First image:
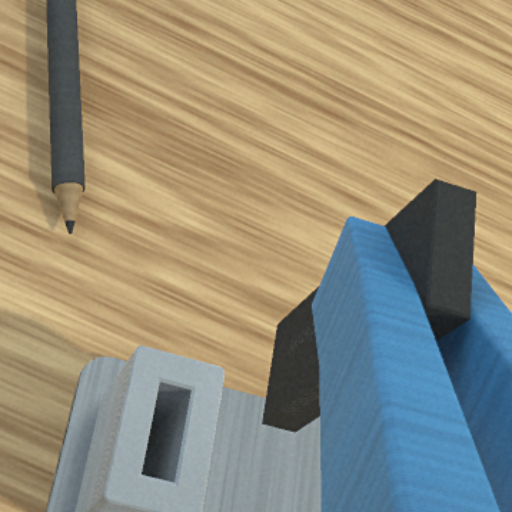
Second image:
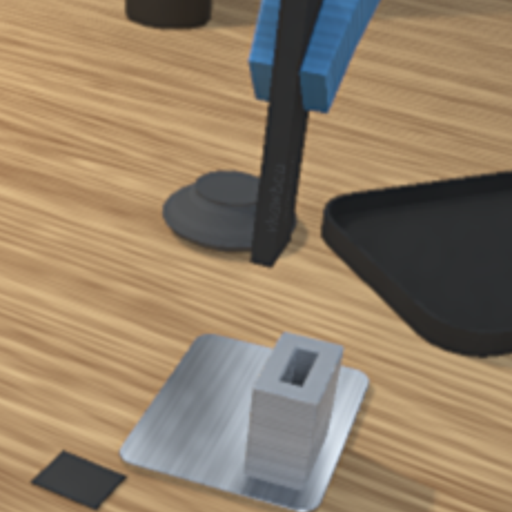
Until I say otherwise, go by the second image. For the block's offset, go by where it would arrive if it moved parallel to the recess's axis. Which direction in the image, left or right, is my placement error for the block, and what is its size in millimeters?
Left, 14.1 mm
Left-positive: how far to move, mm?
-14.1 mm
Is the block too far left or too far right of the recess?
left
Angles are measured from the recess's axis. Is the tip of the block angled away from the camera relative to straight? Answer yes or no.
no
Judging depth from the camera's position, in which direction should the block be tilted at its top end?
Toward the camera's position
